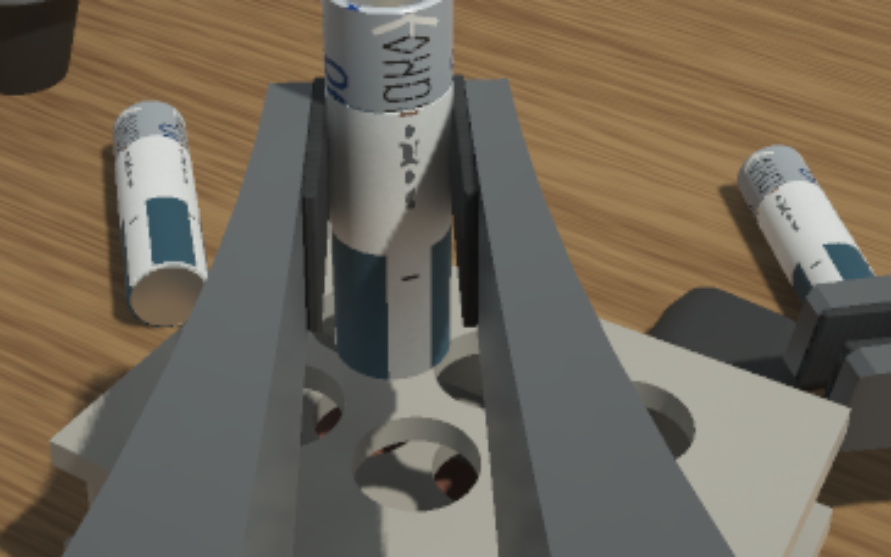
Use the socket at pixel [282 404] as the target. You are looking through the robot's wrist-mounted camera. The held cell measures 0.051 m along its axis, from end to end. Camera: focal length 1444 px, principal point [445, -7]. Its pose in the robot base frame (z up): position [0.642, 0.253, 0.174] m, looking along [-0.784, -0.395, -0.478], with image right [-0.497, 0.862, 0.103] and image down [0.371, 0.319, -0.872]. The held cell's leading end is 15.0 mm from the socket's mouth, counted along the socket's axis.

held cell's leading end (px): [392, 342]
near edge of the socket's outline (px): [281, 448]
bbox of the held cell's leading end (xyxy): [335, 304, 450, 382]
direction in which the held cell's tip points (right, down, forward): [0.00, 0.89, 0.45]
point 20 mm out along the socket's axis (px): [277, 280]
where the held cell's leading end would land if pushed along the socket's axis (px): [392, 435]
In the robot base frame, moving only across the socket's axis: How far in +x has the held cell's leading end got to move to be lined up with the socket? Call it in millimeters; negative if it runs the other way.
2.6
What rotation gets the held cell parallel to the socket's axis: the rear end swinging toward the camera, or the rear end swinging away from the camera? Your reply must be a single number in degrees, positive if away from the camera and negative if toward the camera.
1
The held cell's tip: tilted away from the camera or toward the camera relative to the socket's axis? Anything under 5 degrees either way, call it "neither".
neither
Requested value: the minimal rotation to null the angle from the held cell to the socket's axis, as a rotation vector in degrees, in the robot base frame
[0, -1, 0]
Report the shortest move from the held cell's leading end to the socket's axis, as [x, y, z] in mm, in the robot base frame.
[2.6, -15.3, -1.6]
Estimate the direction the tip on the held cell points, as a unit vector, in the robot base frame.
[-0.02, 0.10, -0.99]
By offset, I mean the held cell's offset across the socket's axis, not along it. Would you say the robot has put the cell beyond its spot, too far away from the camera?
No
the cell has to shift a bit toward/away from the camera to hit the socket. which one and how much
away, 6.6 mm
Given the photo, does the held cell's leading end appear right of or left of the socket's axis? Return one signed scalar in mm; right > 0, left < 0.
14.2
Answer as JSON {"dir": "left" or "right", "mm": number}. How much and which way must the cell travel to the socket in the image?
{"dir": "left", "mm": 14.2}
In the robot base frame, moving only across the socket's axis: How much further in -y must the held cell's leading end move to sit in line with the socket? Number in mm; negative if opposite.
15.3
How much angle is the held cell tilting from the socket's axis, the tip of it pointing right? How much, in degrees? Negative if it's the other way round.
1
